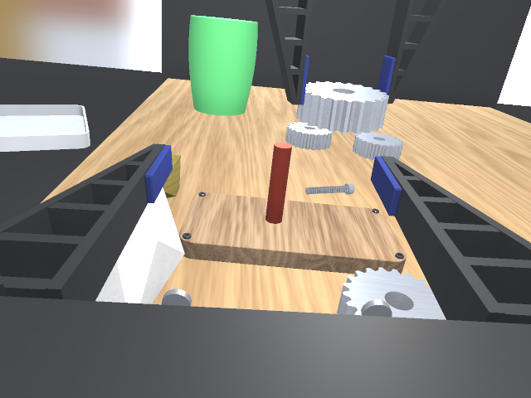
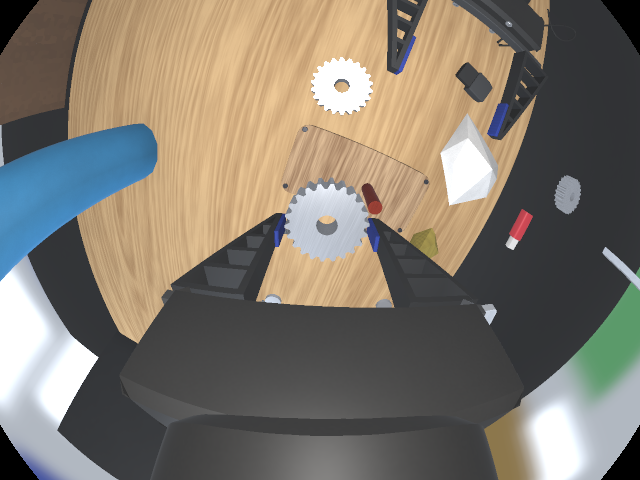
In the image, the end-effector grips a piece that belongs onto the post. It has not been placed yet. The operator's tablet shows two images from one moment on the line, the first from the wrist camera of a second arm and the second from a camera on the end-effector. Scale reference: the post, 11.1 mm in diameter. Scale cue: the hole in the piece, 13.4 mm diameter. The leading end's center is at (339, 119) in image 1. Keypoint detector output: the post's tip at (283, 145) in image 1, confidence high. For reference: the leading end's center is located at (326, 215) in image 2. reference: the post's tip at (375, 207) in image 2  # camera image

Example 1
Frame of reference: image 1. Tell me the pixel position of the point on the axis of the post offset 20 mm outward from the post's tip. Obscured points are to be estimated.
(287, 112)
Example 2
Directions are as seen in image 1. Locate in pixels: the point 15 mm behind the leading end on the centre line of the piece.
(342, 95)
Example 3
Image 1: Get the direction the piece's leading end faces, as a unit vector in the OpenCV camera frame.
[-0.06, 0.89, 0.45]
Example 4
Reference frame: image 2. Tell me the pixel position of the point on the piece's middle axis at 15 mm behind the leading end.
(326, 223)
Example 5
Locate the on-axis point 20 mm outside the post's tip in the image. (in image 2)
(379, 218)
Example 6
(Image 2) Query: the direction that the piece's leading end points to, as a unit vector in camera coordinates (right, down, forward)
[0.03, -0.47, 0.88]
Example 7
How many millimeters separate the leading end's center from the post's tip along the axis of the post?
16 mm
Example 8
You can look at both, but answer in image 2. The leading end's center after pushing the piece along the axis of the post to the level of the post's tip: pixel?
(327, 206)
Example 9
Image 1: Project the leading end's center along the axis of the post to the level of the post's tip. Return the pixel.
(334, 144)
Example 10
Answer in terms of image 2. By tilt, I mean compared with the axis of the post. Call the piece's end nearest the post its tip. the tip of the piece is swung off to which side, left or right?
left
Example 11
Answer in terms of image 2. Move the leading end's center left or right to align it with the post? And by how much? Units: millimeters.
right, 35 mm
